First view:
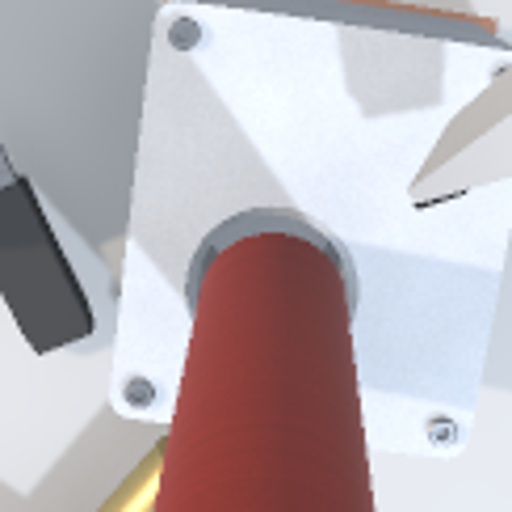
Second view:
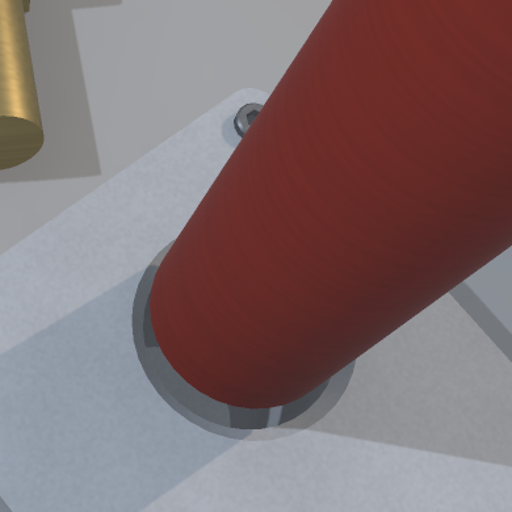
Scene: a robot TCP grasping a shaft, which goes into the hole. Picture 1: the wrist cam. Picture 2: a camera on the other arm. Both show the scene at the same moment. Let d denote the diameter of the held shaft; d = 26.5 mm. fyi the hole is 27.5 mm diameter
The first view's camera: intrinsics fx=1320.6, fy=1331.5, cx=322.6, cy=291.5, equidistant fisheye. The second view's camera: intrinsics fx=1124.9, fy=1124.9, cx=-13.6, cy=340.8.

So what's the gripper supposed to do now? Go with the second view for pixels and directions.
Move the shaft 1.0 mm to the right and 0.8 mm toward the bottom of the picture. Then slide it straight in.
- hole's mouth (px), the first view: (272, 291)
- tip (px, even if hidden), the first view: (272, 302)
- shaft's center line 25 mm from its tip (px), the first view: (270, 349)
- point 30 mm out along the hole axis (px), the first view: (273, 347)
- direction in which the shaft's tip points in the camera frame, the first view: [-0.02, -0.29, 0.96]
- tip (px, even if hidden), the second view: (244, 316)
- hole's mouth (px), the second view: (245, 328)
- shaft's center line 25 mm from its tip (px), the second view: (314, 242)
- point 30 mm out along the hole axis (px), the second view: (327, 244)
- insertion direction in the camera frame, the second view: [-0.09, 0.30, 0.95]
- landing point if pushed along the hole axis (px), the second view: (237, 322)
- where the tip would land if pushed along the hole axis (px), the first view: (272, 298)
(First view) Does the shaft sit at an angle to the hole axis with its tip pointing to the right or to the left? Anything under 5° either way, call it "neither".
neither
